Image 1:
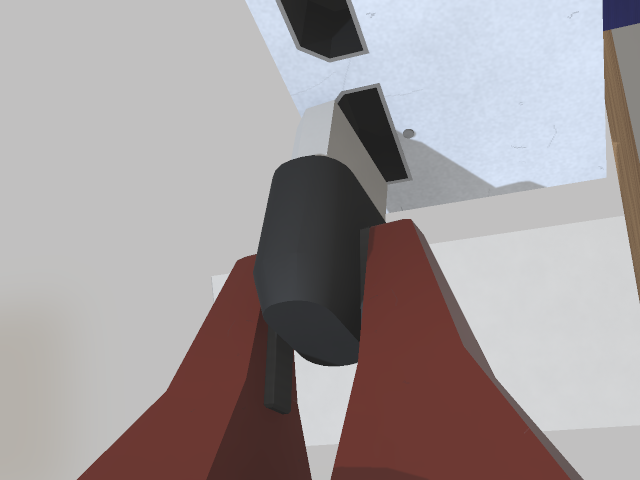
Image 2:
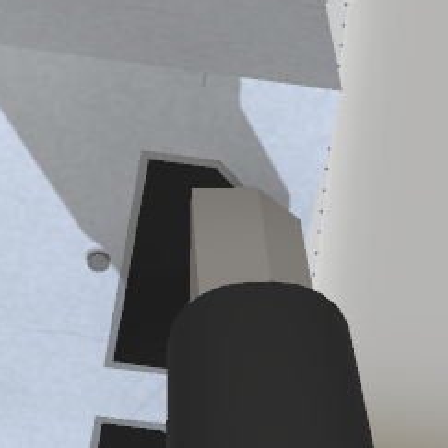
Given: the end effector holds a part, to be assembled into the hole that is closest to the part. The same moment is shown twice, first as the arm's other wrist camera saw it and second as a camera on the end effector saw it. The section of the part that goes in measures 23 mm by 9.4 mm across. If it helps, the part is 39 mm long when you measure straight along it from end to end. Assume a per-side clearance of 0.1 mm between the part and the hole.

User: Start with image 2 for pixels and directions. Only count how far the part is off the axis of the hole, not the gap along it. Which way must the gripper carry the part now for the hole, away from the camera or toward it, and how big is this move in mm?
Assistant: Toward the camera, 1 mm.
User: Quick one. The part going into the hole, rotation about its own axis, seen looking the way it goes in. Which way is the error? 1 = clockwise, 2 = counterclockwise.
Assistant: 2
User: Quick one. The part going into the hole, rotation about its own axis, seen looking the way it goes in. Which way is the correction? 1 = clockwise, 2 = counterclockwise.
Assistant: 1
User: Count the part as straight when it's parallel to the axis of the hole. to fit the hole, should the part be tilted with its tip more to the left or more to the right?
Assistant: right
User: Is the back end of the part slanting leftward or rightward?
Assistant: It slants rightward.
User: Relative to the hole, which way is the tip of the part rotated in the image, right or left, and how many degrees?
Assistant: Left, 2 degrees
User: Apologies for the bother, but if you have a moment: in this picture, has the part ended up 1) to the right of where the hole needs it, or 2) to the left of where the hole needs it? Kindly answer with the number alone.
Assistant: 1
